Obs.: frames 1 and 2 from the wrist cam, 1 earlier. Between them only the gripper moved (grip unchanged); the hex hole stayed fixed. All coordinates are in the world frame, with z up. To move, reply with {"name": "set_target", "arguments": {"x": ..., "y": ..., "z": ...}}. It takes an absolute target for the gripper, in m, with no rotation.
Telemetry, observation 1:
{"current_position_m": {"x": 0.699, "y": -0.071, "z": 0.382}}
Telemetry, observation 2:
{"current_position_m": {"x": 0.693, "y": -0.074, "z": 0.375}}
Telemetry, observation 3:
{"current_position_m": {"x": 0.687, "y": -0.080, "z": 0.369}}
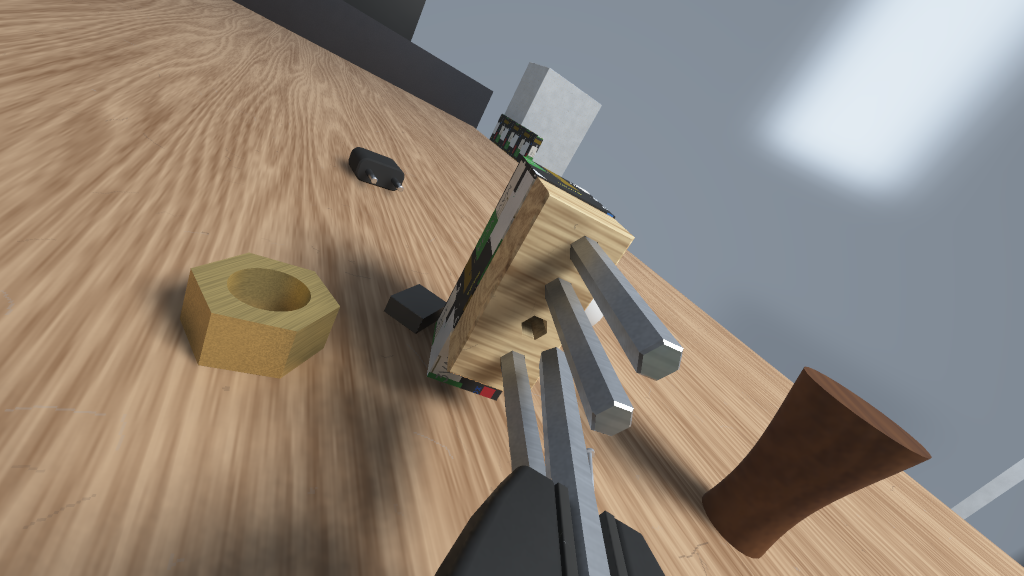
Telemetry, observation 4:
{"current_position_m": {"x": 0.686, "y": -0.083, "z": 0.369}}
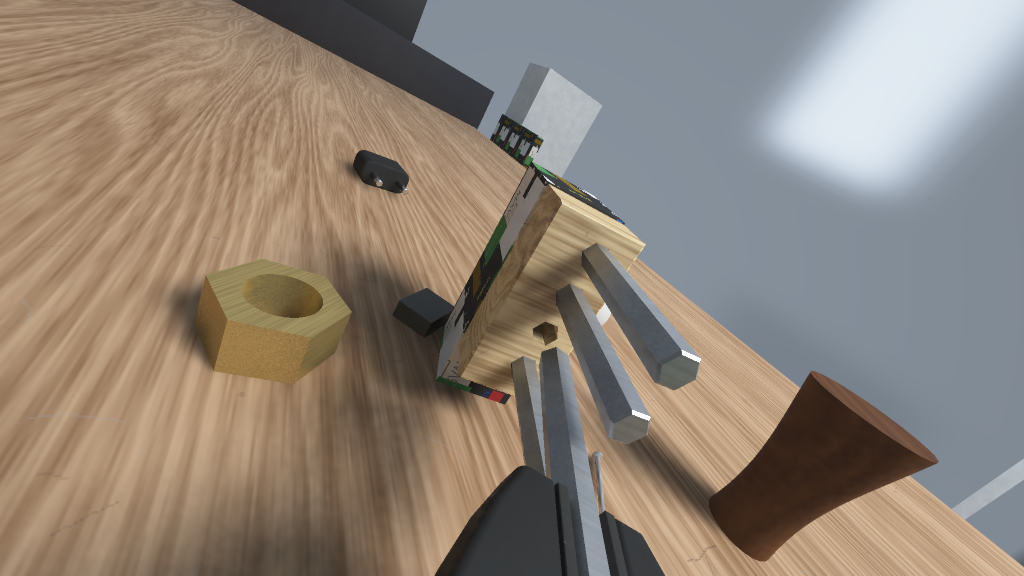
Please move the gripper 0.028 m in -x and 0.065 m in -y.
{"name": "set_target", "arguments": {"x": 0.658, "y": -0.148, "z": 0.369}}
